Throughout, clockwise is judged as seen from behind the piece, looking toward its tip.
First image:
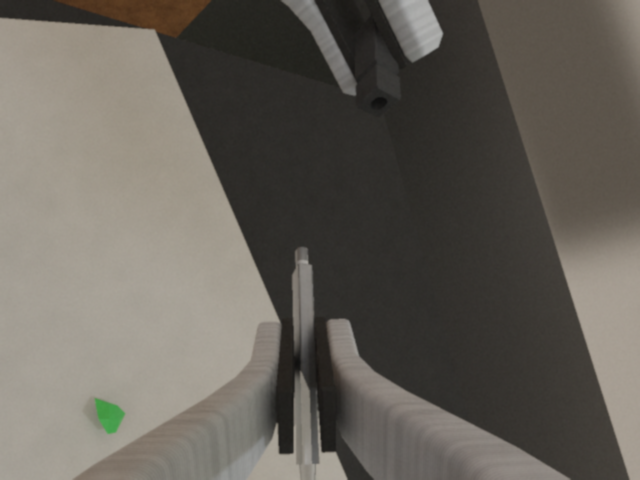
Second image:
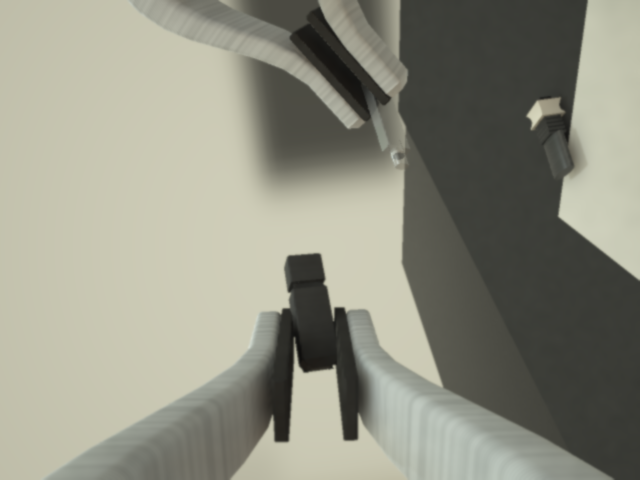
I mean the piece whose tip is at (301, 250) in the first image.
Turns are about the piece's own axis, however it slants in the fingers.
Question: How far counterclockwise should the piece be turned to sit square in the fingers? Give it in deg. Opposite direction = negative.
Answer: 13.0
